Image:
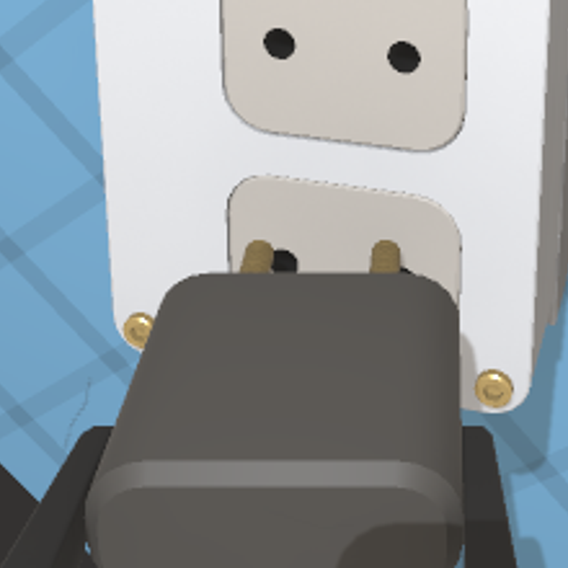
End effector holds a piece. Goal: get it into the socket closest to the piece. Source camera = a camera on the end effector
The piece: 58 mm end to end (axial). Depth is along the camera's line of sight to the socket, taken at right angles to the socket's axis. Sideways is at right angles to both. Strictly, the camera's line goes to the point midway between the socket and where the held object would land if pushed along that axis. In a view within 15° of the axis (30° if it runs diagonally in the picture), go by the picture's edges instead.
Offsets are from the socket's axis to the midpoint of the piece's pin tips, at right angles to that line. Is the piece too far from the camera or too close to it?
Too close to the camera, by 4.6 mm.
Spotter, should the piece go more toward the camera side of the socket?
No
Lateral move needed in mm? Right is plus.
4.1 mm
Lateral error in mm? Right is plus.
-4.1 mm
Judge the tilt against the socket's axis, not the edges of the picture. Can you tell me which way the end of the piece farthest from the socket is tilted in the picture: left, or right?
Right
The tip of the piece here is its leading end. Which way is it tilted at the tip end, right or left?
left
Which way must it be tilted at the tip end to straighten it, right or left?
right
